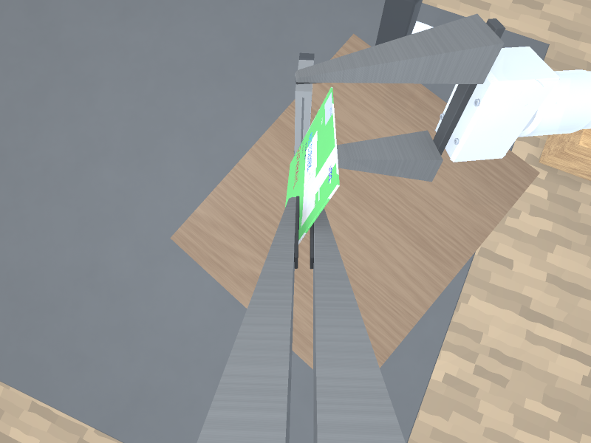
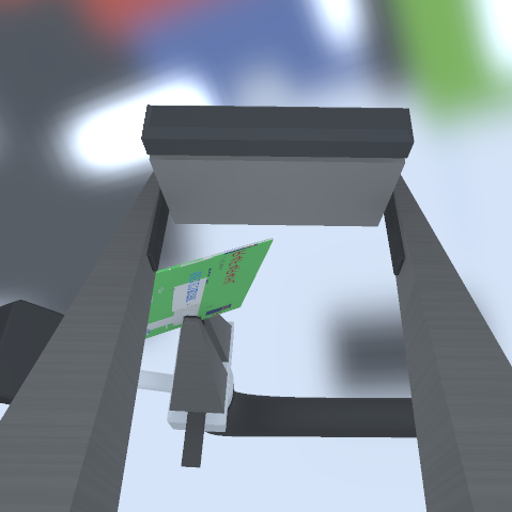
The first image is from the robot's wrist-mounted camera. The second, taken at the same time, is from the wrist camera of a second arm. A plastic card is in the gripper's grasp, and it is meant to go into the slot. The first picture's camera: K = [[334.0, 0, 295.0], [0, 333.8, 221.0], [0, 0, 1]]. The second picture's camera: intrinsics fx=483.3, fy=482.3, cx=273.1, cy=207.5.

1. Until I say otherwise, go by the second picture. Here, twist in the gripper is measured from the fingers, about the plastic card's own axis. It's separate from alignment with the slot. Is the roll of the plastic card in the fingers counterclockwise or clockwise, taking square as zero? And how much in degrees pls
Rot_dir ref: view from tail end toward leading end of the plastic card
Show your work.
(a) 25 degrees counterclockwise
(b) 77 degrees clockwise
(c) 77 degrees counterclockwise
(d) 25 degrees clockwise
Across its leading end, its midline runs from (133, 278) to (269, 239)
Square in the fingers, that would run from (132, 248) to (274, 266)
So it's rolled about 25° clockwise
Final answer: d
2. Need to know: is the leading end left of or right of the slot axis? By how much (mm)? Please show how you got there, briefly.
Leading end at (205, 257), slot at (276, 210)
Gap along the axis ≈ 27.0 mm
Pushed straight in, it lands at (194, 224)
Its miss has a component of 82.8 px left
Scale that way ≈ 3.2 px/mm
Offset = 82.8 / 3.2 = 25.9 mm
Final answer: 25.9 mm left
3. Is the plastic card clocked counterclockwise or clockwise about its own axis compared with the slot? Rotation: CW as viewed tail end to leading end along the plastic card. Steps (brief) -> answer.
Across its leading end, its midline runs from (133, 278) to (269, 239)
Matched to the slot, that would run from (132, 251) to (274, 264)
So it's rolled about 23° clockwise
Final answer: clockwise
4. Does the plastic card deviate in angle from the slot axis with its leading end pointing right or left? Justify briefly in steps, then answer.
Leading end at (205, 257)
50 mm back along its center line: (195, 301)
If it were straight, that would be at (218, 300)
The difference has a component of 22.9 px left
At about 2.24 px/mm, that's 22.9 / 2.24 = 10.2 mm
Its tail end leans asin(10.2 / 50) = 12° that way, so its leading end points right
Final answer: right
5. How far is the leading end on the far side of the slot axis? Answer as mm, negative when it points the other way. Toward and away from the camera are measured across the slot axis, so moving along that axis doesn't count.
-0.6
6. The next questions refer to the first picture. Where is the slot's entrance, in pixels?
(302, 132)
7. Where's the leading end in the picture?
(309, 129)
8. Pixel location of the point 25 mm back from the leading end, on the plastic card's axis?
(308, 151)
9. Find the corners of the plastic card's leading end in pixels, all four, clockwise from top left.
(329, 89), (331, 89), (292, 162), (291, 162)
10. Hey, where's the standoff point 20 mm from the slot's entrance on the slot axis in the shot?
(300, 152)
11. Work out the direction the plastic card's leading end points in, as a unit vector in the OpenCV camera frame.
[0.05, -0.69, 0.73]
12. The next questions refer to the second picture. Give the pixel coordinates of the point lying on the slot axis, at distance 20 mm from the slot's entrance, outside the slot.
(276, 237)
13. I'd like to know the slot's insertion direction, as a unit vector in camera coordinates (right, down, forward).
[0.00, -0.48, -0.88]
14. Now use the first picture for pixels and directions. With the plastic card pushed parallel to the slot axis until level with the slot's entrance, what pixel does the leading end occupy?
(311, 100)
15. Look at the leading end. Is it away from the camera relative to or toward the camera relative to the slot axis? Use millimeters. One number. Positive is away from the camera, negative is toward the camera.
-25.5
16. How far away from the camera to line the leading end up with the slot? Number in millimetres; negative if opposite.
25.5
